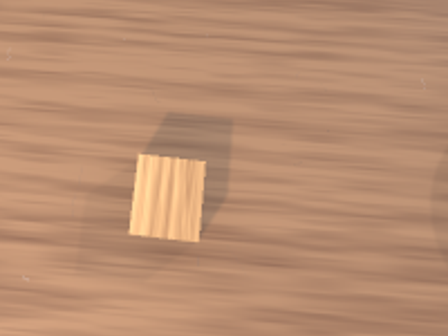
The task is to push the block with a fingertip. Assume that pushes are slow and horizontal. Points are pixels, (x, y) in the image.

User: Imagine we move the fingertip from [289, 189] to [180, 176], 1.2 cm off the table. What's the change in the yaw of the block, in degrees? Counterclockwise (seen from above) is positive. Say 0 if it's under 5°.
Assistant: 38
